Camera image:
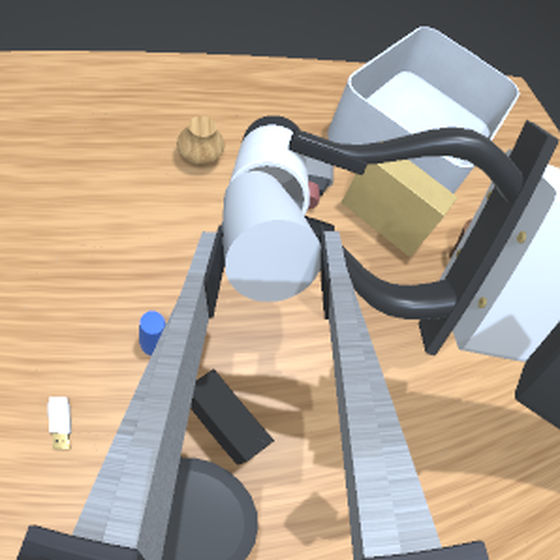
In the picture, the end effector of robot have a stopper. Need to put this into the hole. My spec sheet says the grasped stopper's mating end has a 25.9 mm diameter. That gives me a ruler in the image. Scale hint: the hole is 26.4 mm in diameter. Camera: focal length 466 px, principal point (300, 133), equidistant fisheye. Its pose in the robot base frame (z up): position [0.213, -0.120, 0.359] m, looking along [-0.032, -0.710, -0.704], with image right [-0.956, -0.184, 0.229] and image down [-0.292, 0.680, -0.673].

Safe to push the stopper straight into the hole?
No. Swing the stopper's back end 12° left, pivoting on its leading end. Move the stopper 5 mm right and 2 mm to the far side. Then slide it straight in.
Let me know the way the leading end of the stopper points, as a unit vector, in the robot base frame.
[0.28, -0.82, -0.50]
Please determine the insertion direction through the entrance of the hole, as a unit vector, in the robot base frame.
[0.08, -0.88, -0.46]
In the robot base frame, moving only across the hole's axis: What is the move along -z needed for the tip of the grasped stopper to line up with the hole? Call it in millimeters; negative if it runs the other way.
+1
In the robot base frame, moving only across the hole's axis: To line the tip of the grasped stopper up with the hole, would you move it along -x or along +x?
-x
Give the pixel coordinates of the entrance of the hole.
(267, 199)
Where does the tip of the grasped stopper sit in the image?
(253, 198)
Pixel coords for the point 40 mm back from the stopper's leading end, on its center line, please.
(273, 260)
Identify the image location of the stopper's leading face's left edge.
(224, 197)
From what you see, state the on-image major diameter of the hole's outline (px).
72 px
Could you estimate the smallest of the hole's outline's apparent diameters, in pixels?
64 px
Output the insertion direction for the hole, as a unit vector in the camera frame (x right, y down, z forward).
[-0.02, -0.31, 0.95]
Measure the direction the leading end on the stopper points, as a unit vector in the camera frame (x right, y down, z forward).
[-0.23, -0.31, 0.92]
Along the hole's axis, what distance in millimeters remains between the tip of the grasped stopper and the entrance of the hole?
5 mm
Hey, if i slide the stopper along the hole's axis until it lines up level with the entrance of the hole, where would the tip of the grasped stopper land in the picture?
(254, 193)
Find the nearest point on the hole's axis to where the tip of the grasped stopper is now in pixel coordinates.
(267, 204)
